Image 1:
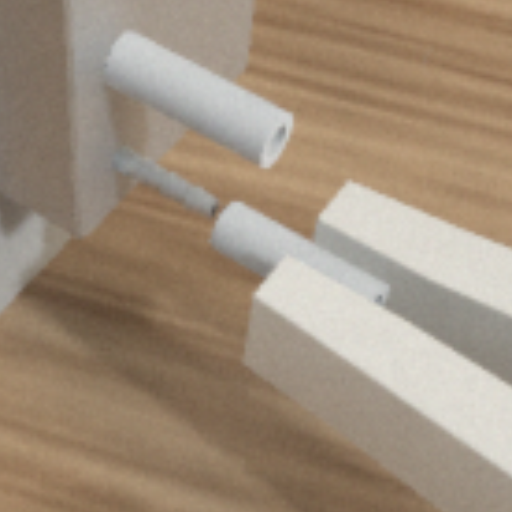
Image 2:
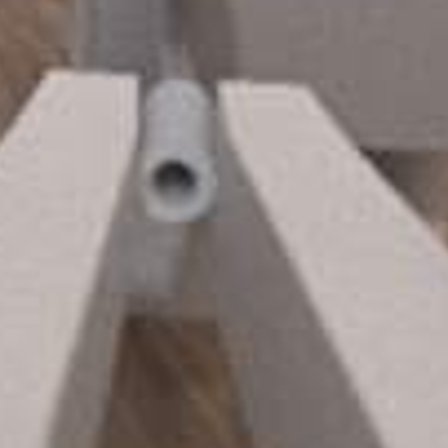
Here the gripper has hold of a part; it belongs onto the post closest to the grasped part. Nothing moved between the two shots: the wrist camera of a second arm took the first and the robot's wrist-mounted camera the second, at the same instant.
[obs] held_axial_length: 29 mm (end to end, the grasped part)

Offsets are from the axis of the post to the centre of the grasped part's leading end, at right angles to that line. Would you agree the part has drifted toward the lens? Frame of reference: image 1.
No
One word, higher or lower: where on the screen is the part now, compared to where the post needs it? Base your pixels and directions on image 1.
lower
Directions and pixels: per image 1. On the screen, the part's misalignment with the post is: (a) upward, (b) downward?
(b) downward
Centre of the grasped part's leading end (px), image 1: (224, 224)
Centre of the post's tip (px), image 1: (214, 209)
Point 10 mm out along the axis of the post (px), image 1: (265, 238)
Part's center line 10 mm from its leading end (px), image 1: (275, 253)
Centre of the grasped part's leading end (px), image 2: (177, 114)
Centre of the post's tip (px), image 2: (177, 93)
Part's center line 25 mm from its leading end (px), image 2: (174, 172)
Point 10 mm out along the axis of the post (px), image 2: (179, 115)
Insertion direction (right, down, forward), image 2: [0.01, -0.22, 0.98]
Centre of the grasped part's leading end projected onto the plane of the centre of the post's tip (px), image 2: (176, 109)
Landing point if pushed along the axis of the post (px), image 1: (213, 218)
